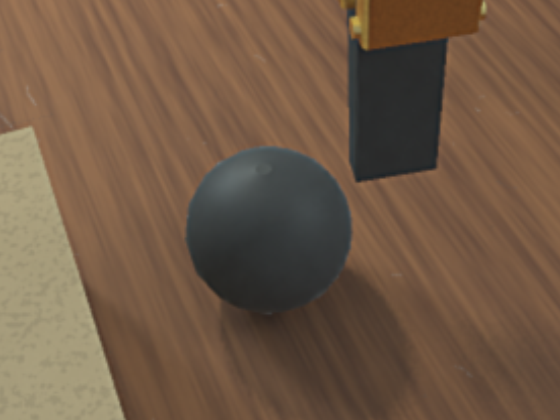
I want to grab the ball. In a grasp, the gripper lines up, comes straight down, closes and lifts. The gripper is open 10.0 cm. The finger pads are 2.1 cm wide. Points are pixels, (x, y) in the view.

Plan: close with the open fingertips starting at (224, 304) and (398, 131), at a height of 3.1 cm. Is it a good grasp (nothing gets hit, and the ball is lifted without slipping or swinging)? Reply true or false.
true
